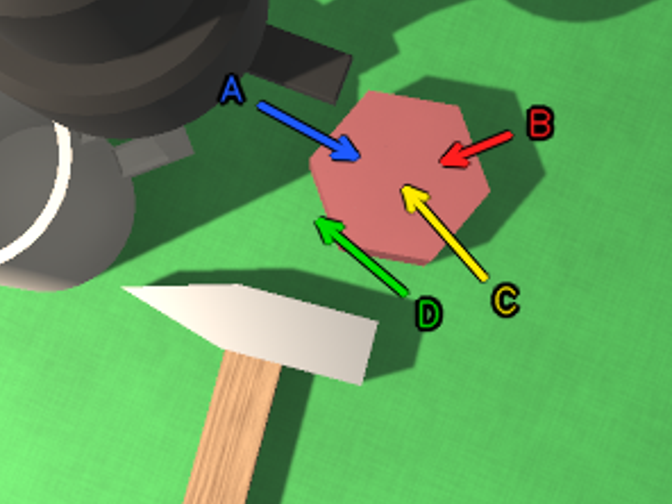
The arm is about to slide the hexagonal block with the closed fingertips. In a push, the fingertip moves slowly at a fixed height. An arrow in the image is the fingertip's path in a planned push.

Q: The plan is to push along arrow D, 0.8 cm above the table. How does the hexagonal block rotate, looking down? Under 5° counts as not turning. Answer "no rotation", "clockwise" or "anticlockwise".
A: clockwise
